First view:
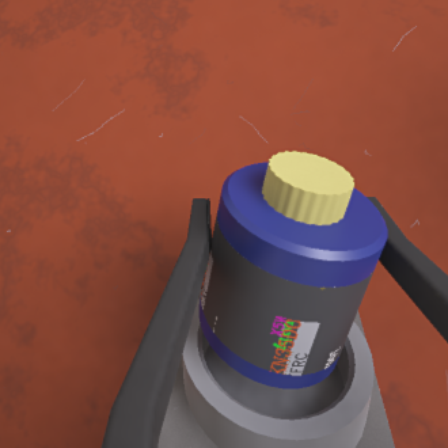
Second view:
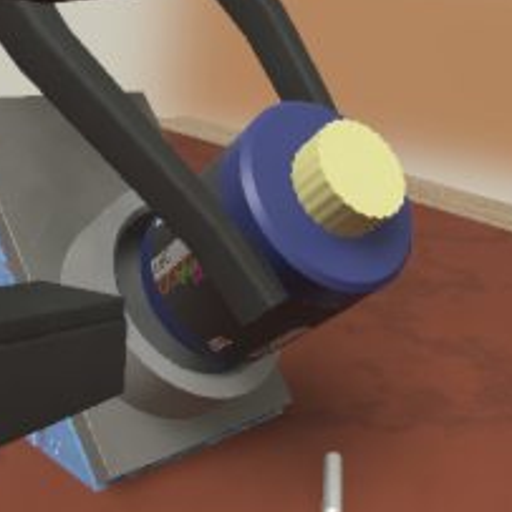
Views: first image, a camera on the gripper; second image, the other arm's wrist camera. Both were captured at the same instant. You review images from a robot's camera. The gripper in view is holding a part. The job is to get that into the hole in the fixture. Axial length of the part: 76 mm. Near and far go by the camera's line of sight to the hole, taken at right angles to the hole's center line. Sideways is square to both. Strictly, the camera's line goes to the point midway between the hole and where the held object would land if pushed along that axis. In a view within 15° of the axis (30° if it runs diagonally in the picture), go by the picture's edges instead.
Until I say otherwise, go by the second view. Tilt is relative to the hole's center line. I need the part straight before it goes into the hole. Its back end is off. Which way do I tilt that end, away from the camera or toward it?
Away from the camera.
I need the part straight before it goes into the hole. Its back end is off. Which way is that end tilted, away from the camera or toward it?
Toward the camera.
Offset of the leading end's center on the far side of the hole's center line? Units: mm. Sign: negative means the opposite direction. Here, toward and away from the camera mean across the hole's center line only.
+2.4
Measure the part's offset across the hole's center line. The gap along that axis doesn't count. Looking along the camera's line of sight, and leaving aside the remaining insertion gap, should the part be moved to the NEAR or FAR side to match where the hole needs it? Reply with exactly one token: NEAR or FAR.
NEAR
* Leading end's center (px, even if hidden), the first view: (266, 325)
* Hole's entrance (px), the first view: (272, 342)
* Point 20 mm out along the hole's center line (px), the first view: (274, 307)
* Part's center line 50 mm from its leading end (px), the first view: (293, 230)
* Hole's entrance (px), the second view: (196, 286)
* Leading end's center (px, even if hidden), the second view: (218, 280)
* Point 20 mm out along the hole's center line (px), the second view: (234, 258)
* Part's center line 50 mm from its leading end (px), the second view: (306, 212)
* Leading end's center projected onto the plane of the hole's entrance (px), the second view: (204, 290)
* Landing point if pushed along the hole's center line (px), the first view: (265, 337)
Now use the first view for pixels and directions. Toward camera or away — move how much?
1.8 mm toward the camera.
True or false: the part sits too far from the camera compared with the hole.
True
